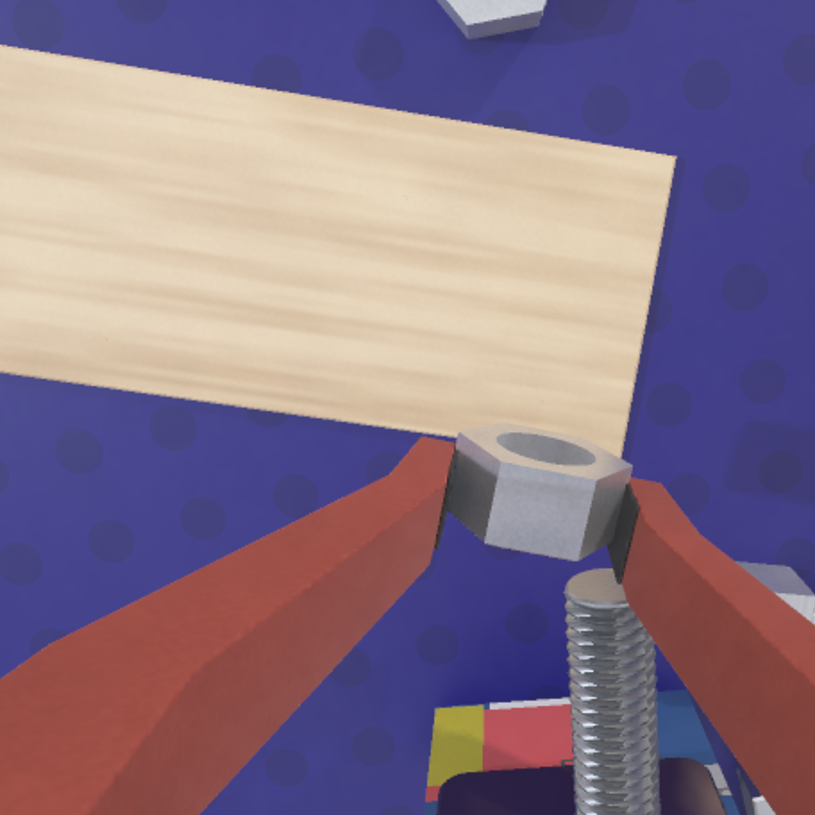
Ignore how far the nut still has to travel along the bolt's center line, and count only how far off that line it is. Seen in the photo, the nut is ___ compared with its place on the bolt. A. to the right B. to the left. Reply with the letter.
B
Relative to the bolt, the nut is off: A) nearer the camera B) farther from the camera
A
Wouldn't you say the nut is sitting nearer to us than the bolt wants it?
Yes
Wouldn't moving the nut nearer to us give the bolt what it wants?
No
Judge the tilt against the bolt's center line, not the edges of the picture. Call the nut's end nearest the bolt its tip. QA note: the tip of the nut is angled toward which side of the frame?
Left
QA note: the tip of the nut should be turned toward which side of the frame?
Right
